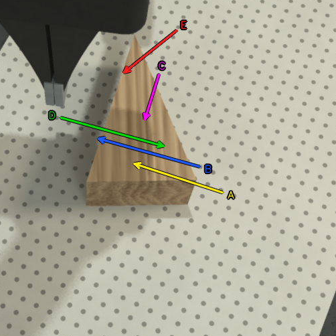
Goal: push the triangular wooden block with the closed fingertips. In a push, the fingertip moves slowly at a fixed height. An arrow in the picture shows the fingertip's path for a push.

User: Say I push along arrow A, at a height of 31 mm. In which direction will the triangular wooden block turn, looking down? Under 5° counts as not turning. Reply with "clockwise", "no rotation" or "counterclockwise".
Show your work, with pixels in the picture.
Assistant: The push goes from (222, 192) to (134, 163).
In the picture, it goes mostly left.
The center of mass is at (136, 143). Projected to the push's height, it's at (137, 138).
The push's line passes below the center of mass.
Pushing left, below the center of mass, turns it clockwise.
Answer: clockwise
